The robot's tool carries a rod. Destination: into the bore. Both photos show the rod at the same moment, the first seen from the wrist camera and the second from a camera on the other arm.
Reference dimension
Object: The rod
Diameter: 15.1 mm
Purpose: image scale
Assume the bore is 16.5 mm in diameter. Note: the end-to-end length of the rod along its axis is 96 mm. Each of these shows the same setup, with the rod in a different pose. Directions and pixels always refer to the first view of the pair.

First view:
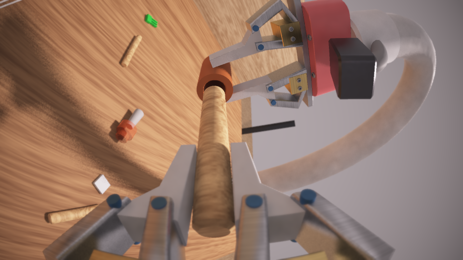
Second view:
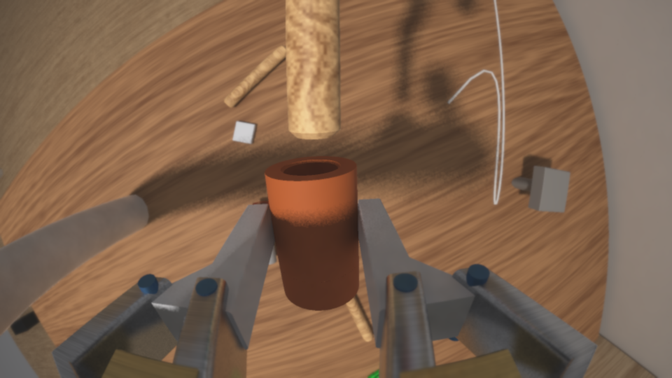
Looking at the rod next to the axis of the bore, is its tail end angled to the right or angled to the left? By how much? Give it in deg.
0.9 deg right
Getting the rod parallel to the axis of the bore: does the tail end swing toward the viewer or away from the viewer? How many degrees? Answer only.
2.9 deg away
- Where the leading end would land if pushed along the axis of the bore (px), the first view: (214, 87)

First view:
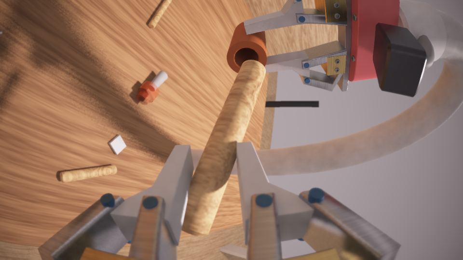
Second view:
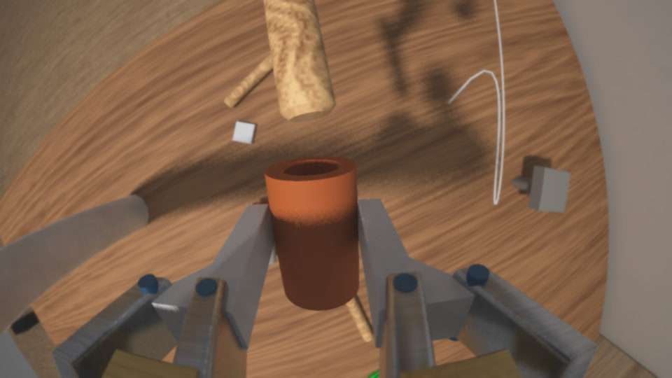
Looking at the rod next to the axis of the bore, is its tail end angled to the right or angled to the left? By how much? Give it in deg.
12.0 deg left
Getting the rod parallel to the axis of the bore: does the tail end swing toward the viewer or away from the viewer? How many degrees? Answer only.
12.1 deg toward
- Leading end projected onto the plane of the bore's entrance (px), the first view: (255, 55)
